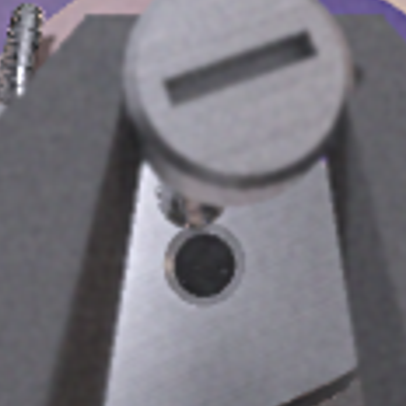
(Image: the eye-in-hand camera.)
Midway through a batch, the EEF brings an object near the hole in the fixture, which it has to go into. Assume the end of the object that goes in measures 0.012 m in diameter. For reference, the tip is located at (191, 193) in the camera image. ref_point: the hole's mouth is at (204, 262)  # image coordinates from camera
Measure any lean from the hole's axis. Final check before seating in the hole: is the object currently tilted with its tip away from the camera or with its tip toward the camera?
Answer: It is tilted with its tip 12° away from the camera.
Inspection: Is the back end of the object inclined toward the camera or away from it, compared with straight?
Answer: The back end is inclined 12° toward the camera.
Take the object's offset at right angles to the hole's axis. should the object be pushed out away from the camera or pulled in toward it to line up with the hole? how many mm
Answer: pushed out away from the camera, 4 mm
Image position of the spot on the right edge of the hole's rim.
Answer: (235, 259)
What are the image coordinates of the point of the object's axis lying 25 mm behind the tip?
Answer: (204, 160)
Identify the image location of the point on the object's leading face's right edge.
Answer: (226, 189)
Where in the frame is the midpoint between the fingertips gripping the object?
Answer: (234, 73)
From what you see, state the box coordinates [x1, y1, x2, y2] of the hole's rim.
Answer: [173, 231, 235, 295]
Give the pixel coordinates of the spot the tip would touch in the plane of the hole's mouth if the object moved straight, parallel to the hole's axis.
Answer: (200, 281)
